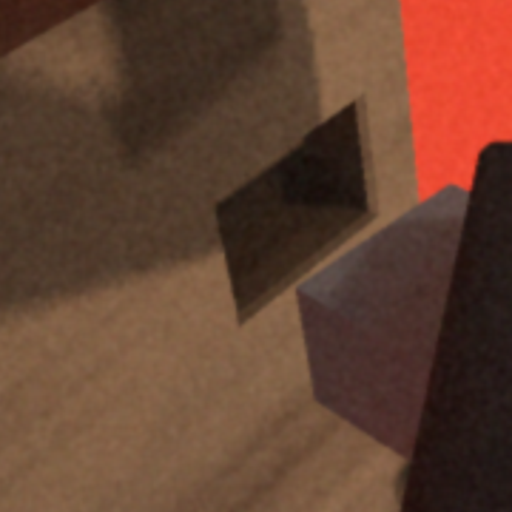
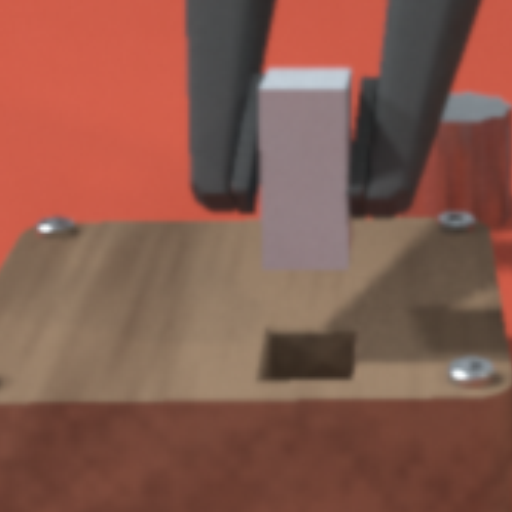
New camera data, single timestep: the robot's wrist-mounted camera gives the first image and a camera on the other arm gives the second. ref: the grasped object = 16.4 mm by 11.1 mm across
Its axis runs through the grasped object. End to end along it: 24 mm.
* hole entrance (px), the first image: x=302, y=208
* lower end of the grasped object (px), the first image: x=382, y=290
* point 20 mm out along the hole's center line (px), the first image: x=495, y=292
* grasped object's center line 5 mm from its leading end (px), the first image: x=430, y=316
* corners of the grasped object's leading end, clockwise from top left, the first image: x=294, y=287, x=450, y=182, x=458, y=292, x=314, y=399
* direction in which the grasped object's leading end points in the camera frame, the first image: [-0.73, -0.38, 0.57]
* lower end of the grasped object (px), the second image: x=309, y=253
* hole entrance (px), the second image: x=310, y=352
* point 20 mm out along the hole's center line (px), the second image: x=306, y=211
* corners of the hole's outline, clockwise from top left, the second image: x=270, y=328, x=356, y=327, x=353, y=378, x=261, y=379
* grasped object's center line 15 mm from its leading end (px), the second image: x=307, y=144
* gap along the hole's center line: 13 mm
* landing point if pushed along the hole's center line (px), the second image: x=311, y=339
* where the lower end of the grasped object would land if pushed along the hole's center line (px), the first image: x=265, y=236
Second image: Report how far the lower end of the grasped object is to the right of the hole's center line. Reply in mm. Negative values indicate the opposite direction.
0
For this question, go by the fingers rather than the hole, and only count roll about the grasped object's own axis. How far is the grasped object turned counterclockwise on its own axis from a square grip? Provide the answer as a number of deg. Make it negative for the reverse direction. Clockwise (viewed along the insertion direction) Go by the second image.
6
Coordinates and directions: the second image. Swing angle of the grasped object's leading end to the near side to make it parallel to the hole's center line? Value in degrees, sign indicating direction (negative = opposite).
-5
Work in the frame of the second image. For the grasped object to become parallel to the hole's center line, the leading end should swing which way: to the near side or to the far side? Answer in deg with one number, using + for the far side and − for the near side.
5
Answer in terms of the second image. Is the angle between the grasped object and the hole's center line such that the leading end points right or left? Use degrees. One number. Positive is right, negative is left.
-1
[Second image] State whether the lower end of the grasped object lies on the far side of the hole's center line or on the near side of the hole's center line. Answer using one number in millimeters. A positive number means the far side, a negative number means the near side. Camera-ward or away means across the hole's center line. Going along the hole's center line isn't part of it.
4
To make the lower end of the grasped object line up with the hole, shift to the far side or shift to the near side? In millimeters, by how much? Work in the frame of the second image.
near side, 4 mm
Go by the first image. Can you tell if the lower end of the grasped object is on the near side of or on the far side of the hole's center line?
near side
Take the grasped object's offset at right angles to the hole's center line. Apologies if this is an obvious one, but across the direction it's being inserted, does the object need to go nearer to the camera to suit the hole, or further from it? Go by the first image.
further
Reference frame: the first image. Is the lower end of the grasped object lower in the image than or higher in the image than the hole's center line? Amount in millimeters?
lower, 3 mm
